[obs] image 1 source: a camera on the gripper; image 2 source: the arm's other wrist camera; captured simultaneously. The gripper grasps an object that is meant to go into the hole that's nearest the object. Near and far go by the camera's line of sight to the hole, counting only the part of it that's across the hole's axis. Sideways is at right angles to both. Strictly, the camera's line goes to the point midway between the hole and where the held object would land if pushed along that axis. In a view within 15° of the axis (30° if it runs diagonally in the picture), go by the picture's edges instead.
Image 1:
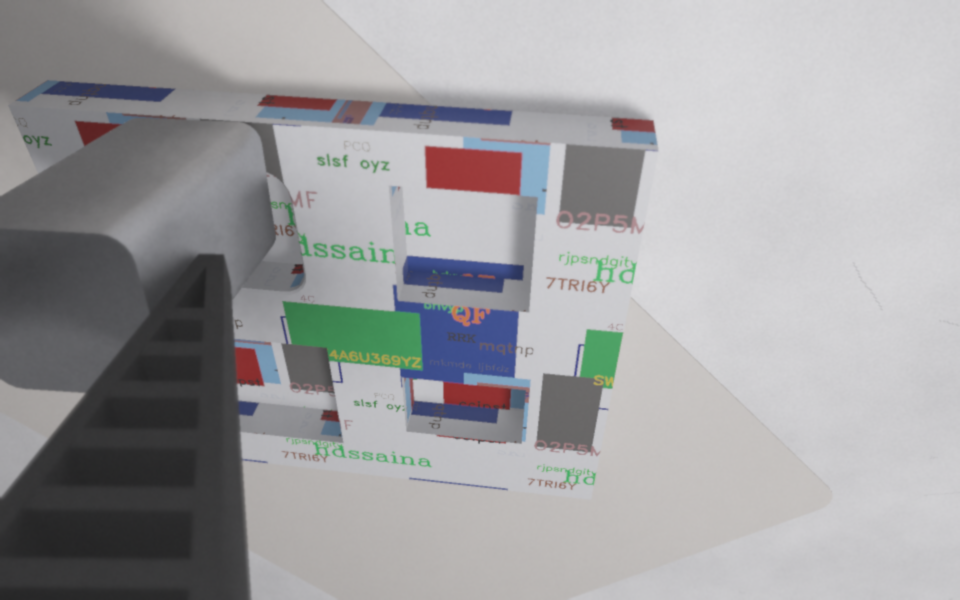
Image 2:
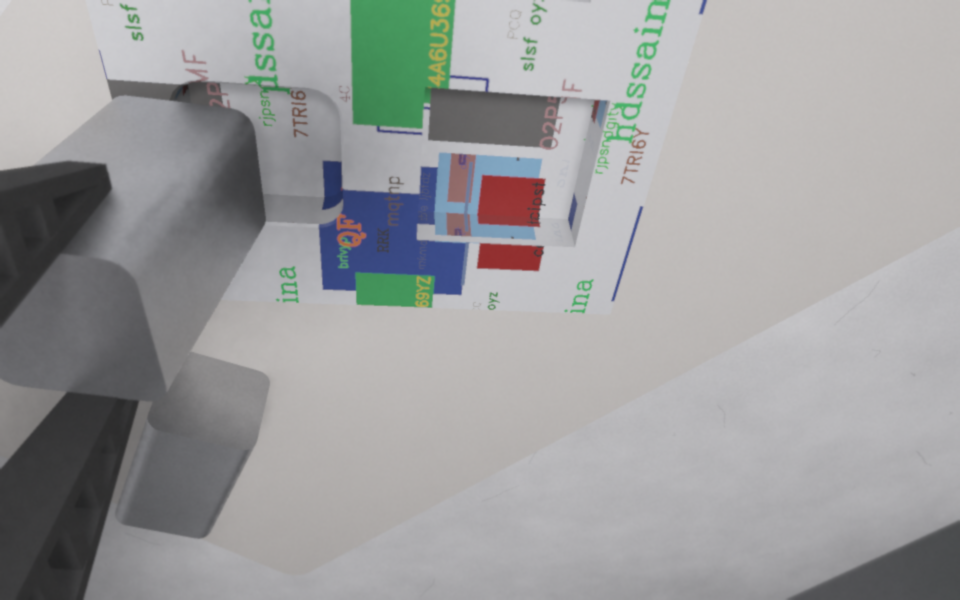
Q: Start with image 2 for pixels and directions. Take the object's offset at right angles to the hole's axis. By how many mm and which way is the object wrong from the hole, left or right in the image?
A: 13.7 mm left
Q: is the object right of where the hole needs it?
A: no
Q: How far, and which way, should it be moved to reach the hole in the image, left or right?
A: 13.7 mm right
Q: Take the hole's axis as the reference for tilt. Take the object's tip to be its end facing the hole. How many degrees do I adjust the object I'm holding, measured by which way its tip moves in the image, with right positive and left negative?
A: -8.0°
